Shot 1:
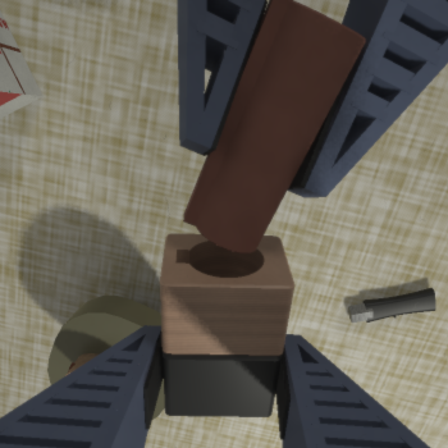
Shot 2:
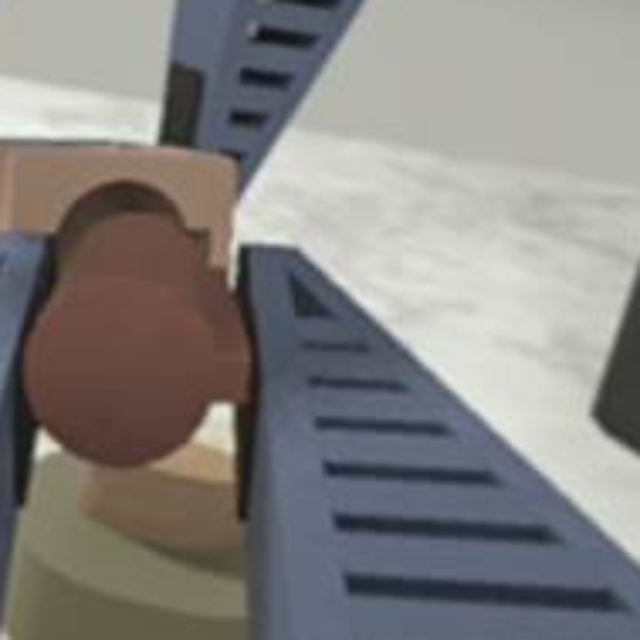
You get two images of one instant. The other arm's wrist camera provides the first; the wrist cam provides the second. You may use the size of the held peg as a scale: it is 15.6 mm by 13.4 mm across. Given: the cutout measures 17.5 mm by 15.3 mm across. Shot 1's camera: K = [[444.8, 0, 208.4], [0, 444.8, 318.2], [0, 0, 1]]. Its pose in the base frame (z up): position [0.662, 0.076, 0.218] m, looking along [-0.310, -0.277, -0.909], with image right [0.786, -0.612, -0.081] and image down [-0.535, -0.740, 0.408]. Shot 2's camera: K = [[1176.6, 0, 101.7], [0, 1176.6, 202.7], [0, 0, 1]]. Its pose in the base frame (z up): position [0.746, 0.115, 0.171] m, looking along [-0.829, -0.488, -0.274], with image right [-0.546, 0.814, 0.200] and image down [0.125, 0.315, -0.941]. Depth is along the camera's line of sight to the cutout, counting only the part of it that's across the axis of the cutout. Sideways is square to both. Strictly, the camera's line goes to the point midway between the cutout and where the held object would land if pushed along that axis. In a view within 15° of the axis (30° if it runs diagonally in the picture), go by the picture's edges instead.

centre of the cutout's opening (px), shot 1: (225, 257)
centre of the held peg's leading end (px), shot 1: (225, 234)
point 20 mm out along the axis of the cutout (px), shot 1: (232, 154)
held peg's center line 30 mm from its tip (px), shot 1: (300, 74)
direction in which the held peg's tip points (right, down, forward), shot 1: [-0.38, 0.75, 0.54]
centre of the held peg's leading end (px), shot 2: (136, 278)
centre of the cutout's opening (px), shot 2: (123, 253)
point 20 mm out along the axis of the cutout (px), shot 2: (194, 285)
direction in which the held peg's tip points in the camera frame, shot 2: [0.06, -0.11, 0.99]
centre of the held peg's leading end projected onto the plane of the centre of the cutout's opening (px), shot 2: (124, 272)
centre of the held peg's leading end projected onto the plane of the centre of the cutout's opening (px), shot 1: (224, 252)

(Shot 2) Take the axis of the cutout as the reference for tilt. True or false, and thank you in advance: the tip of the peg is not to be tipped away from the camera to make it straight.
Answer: True

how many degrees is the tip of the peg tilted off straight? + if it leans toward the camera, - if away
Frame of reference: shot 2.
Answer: -18.4°

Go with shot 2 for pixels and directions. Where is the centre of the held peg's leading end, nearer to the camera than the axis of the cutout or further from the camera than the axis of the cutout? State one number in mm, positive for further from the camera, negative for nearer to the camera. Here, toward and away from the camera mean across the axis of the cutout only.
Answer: +1

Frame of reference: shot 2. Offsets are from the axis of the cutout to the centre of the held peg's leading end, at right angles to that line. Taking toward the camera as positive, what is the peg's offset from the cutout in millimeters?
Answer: -1 mm

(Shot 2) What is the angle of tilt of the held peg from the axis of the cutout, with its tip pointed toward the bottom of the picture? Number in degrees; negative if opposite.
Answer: -9.4

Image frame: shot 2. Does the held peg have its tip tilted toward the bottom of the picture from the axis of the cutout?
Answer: no
